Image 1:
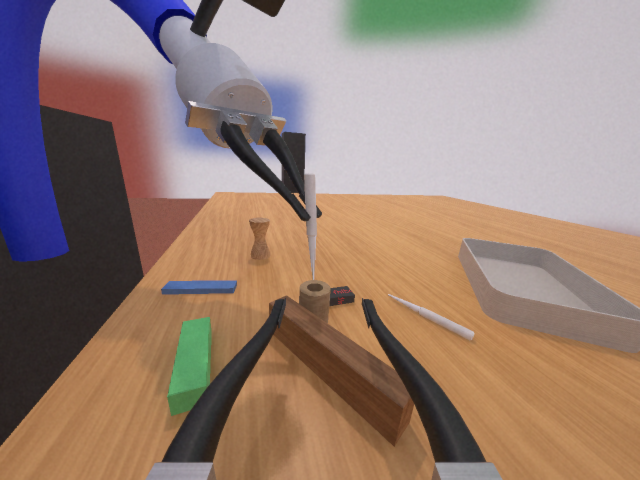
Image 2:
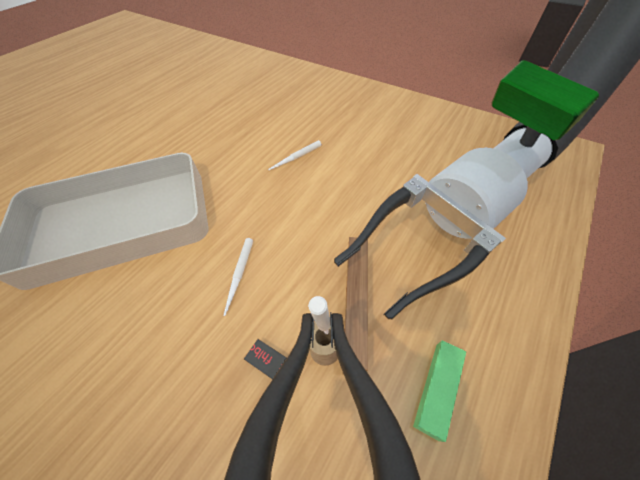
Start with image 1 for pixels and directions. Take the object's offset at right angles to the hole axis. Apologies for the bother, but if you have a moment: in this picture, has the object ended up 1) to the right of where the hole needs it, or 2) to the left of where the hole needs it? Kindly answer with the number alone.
2

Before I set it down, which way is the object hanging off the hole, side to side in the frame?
Left

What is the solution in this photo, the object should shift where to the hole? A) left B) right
B

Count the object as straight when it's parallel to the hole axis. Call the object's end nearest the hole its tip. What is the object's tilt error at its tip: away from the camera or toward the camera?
The tip is off by 7° toward the camera.

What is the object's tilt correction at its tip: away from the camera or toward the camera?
The tip needs 7° away from the camera.

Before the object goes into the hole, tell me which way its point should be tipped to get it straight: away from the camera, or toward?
Away

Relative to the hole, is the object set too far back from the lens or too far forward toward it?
Too far forward toward the lens, 2 mm.

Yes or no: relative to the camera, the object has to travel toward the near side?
No

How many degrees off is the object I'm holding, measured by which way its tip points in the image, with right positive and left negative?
5°
